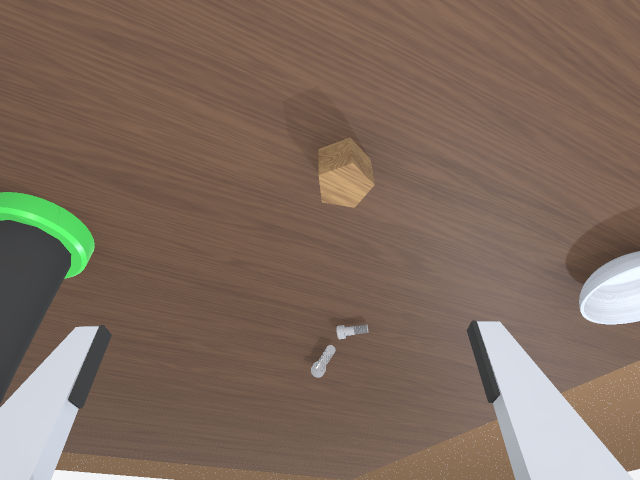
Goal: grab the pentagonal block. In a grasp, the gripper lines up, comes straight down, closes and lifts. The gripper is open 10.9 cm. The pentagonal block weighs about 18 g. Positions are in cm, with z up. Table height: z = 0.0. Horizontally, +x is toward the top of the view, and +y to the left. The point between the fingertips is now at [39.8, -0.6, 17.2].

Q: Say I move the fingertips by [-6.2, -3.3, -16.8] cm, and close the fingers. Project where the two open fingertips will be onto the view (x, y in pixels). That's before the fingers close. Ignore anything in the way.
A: [274, 163] and [426, 161]

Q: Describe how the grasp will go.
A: It's held firmly, and lifts cleanly.

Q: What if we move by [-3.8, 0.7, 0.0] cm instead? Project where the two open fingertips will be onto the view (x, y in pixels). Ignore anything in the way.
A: [129, 380] and [420, 376]

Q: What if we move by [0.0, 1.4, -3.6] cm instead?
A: [107, 241] and [404, 237]

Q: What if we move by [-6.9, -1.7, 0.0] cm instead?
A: [211, 409] and [461, 406]
